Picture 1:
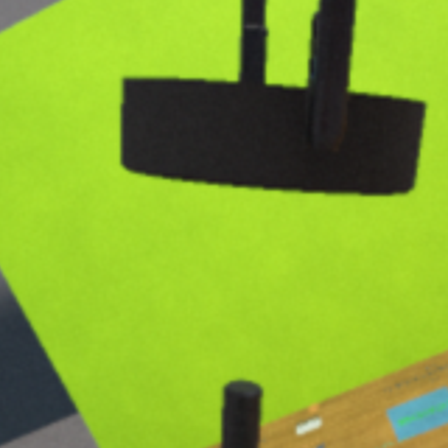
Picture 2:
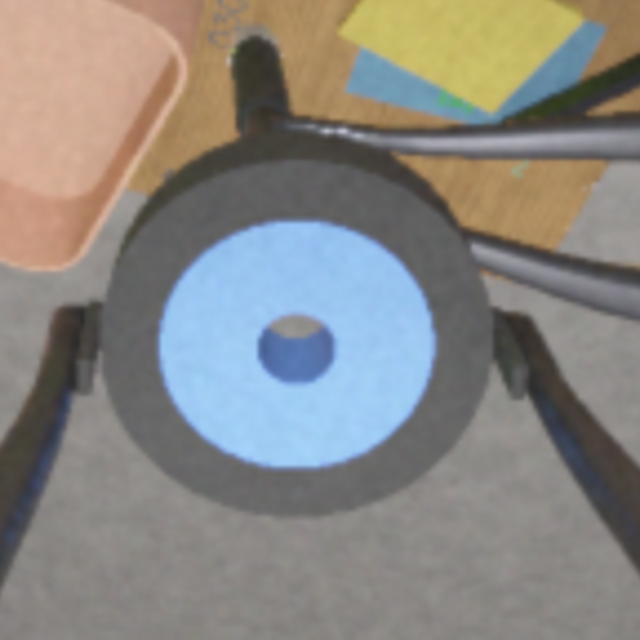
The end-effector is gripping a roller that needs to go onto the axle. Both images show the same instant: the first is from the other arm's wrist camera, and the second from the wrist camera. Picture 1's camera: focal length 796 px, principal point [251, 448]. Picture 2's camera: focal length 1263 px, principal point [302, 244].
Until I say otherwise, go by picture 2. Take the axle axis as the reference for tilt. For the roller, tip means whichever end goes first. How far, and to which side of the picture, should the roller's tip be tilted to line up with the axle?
3° to the left

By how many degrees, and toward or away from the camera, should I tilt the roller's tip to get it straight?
3 degrees, toward the camera.

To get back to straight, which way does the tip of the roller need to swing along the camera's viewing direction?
Toward the camera

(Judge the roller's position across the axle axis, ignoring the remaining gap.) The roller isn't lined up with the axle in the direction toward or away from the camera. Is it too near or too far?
Too near

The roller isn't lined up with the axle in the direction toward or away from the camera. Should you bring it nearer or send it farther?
Farther
